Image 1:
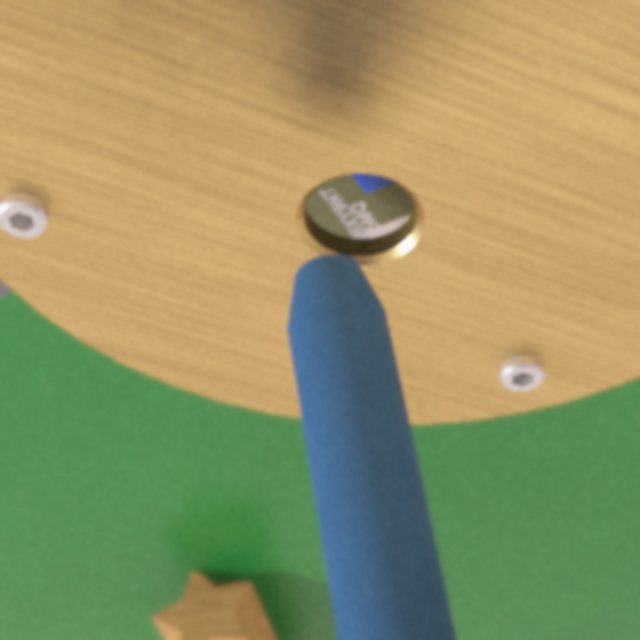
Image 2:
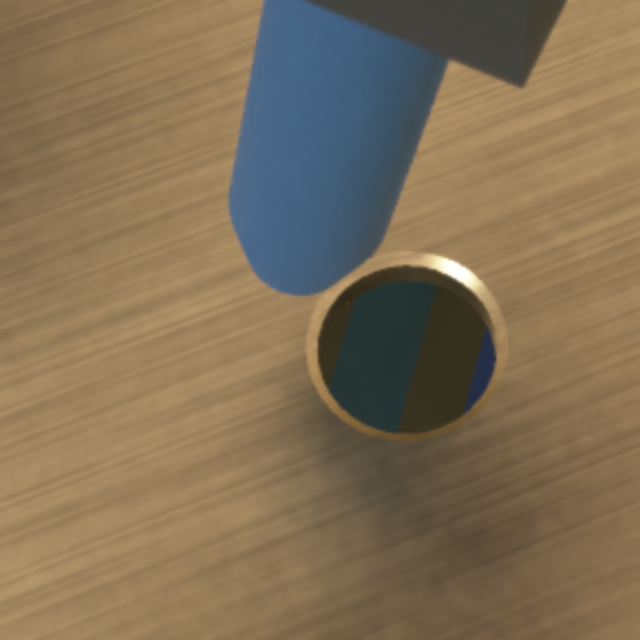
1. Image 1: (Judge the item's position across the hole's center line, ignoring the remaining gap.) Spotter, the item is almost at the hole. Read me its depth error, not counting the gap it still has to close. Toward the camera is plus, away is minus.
+5 mm

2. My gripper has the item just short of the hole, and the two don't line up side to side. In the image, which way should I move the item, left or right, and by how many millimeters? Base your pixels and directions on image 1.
Right, 3 mm

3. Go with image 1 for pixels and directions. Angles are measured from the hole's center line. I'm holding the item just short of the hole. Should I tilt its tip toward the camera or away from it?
Away from the camera.

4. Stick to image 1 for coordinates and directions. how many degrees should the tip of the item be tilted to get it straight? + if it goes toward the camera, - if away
-7°

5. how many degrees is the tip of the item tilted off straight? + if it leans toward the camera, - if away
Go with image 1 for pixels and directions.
+7°

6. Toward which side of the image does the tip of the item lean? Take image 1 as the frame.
Left

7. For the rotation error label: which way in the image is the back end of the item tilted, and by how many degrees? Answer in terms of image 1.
Right, 10°

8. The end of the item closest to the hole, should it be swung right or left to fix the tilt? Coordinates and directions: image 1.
It should be swung right.
